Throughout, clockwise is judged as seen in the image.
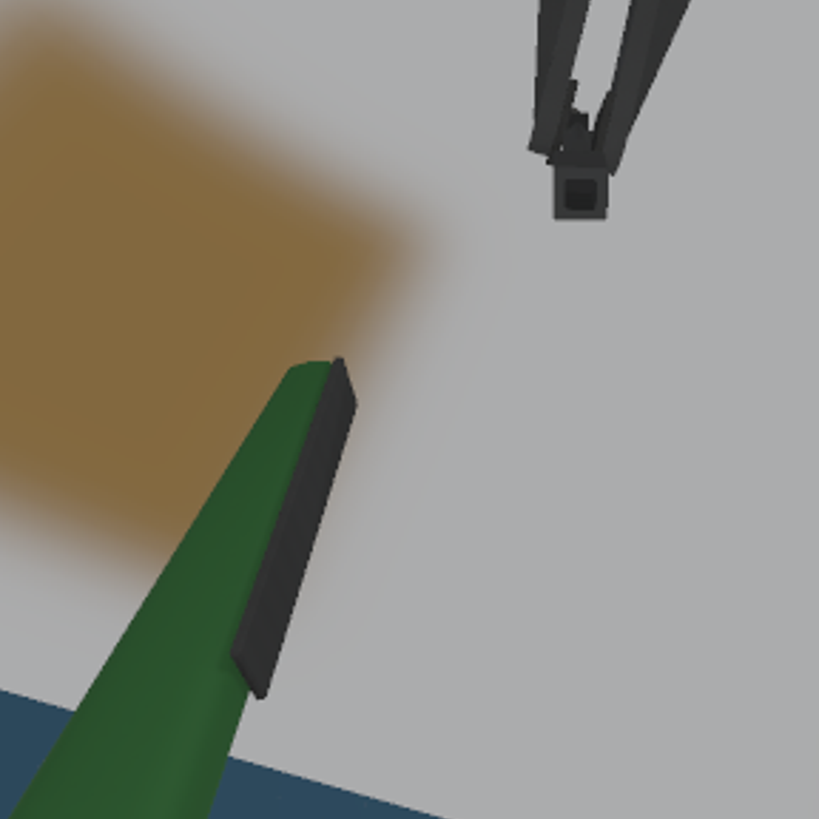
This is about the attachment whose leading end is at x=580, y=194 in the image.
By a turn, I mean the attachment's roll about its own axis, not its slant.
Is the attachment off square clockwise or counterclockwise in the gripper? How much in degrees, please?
counterclockwise, 16°

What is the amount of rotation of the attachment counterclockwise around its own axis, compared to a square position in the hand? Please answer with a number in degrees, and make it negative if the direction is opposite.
16
